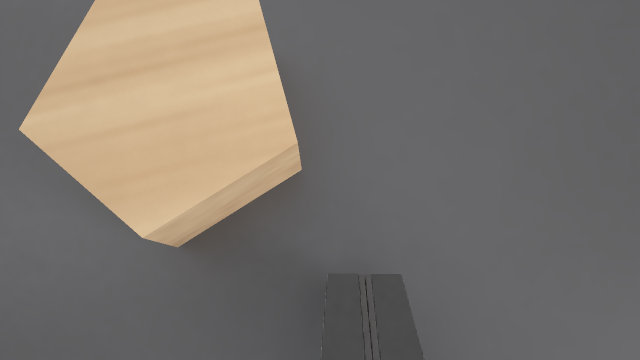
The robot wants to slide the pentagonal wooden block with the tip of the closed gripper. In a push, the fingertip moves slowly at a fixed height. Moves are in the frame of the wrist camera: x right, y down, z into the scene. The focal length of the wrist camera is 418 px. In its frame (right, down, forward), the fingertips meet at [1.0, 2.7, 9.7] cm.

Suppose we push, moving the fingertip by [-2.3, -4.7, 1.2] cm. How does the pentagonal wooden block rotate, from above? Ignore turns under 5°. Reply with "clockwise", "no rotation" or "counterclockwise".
counterclockwise

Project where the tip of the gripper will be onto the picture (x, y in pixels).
[267, 103]
